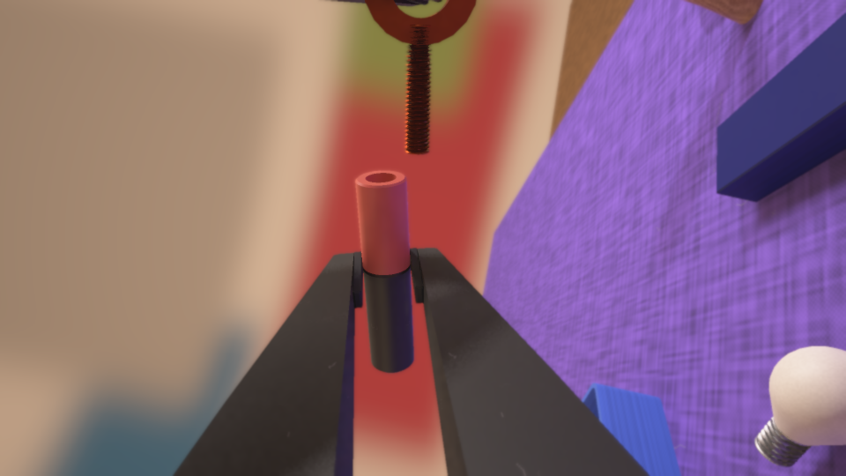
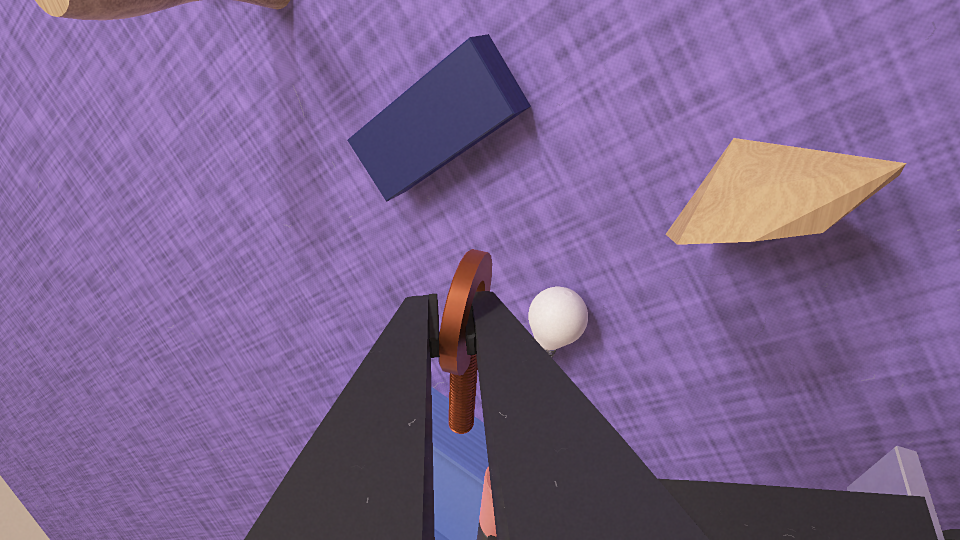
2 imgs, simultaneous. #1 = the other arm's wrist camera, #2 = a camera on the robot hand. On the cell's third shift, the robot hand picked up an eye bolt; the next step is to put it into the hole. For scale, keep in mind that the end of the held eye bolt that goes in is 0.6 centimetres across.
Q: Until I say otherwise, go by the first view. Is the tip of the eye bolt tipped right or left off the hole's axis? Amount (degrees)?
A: Left, 3.0°
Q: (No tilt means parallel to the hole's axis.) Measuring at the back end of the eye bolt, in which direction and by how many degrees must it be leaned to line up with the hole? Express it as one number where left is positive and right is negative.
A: +3.0°
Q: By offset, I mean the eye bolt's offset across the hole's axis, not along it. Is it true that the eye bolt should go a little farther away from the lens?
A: No
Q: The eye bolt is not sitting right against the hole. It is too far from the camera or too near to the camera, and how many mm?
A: Too far from the camera, by 14 mm.
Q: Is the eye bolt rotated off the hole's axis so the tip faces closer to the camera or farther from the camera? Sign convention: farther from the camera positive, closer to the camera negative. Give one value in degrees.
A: -1.4
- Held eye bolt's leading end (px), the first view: [417, 152]
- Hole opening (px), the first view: [380, 177]
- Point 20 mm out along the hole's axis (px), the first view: [374, 78]
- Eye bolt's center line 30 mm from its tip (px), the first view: [419, 11]
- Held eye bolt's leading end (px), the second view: [461, 423]
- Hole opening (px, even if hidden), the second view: [509, 477]
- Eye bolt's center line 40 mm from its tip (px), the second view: [467, 294]
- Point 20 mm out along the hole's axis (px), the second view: [518, 426]
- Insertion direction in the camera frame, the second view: [-0.06, 0.74, 0.67]
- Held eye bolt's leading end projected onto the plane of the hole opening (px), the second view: [460, 426]
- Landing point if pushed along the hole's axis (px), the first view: [417, 157]
